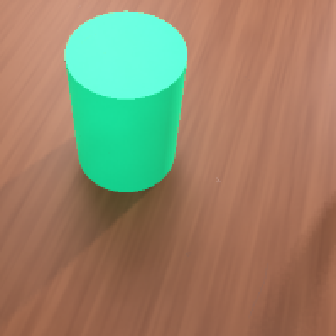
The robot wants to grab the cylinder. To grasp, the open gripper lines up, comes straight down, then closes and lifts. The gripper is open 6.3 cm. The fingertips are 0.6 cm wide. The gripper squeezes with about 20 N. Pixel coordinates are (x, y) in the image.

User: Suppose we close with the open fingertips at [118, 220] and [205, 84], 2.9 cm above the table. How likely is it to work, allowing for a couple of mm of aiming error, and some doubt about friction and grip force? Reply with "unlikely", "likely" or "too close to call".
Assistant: unlikely
